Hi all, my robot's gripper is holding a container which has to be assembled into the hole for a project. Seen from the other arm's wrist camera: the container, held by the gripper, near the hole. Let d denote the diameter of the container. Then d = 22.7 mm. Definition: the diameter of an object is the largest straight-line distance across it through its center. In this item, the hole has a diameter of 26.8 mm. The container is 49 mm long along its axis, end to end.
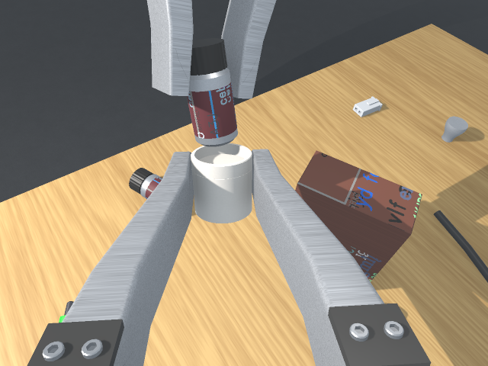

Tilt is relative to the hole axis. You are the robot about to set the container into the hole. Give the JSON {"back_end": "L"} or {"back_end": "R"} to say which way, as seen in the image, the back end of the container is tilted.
{"back_end": "L"}
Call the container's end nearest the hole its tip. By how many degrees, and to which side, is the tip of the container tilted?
6.7° to the right
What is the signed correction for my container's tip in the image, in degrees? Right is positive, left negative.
-6.7°
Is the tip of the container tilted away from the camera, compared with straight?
Yes
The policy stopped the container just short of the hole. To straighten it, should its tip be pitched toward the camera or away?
Its tip should be pitched toward the camera.
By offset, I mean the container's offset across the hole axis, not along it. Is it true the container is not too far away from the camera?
No
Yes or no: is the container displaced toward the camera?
No
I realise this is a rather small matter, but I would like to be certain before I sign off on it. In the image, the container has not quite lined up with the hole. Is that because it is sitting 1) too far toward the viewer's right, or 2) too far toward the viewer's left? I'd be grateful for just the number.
2
